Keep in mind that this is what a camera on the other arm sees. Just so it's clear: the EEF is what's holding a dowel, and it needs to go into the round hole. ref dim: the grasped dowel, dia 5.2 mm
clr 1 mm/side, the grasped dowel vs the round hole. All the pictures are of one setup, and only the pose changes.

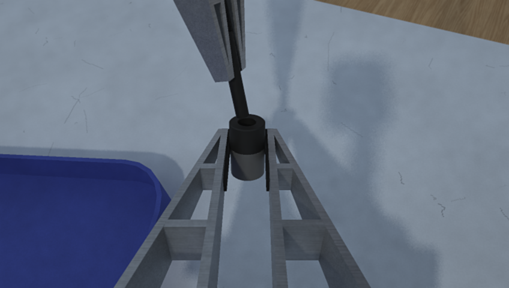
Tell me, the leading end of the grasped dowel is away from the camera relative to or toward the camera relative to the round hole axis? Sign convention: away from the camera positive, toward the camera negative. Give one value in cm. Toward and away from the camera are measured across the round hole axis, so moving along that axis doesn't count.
0.0

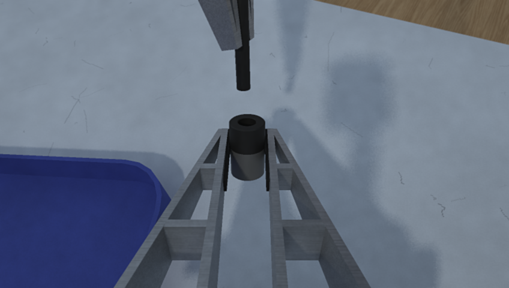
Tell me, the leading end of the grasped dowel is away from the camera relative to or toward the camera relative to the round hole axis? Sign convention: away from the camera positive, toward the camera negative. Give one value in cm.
0.1
